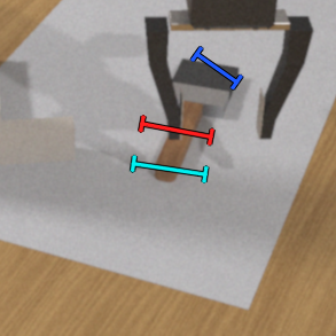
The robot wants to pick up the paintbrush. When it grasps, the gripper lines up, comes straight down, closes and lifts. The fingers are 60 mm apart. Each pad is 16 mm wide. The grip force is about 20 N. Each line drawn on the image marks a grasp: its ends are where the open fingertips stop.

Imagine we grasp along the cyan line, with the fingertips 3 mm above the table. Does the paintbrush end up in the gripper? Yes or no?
Yes
